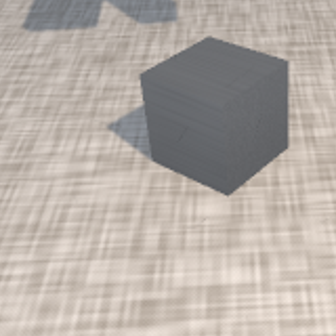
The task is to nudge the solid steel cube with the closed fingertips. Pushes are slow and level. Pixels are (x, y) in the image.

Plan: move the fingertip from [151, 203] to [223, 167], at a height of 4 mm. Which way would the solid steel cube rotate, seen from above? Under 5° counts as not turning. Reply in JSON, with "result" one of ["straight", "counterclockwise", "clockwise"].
{"result": "counterclockwise"}
